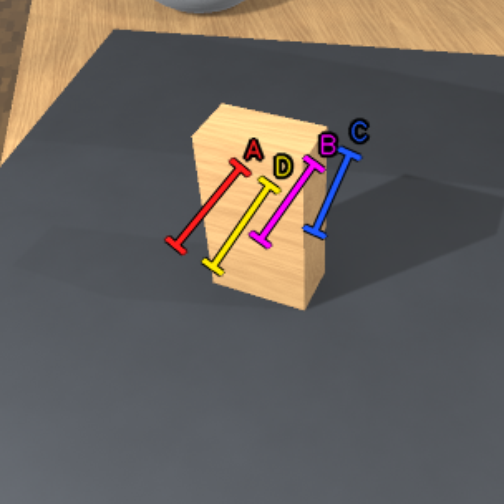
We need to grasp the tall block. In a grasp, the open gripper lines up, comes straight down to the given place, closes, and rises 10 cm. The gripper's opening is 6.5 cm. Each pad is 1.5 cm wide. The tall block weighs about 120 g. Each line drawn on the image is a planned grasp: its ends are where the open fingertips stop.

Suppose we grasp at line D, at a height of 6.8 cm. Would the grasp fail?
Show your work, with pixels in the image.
Open fingertips: [212, 266] and [269, 185]
Way in: a finger hits the tall block at [258, 120].
Answer: Yes
